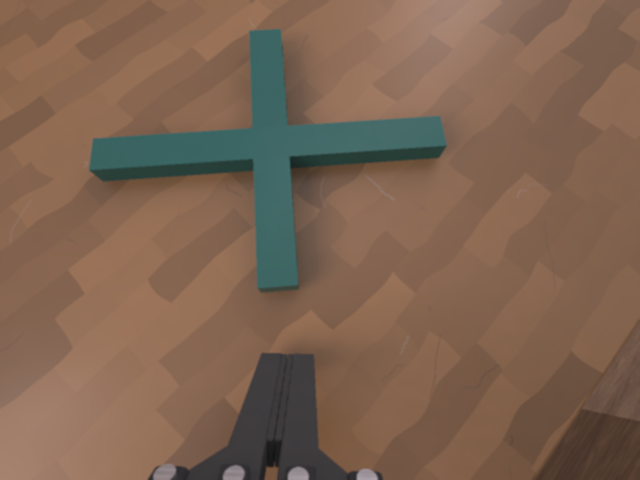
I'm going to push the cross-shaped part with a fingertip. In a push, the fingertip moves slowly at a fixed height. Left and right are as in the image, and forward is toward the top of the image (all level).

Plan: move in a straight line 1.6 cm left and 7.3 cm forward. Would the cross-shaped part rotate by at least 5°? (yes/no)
yes

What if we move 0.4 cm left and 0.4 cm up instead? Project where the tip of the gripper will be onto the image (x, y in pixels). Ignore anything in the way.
[275, 365]

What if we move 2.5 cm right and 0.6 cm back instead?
[356, 381]

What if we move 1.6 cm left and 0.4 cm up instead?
[241, 365]

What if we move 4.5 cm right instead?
[411, 364]
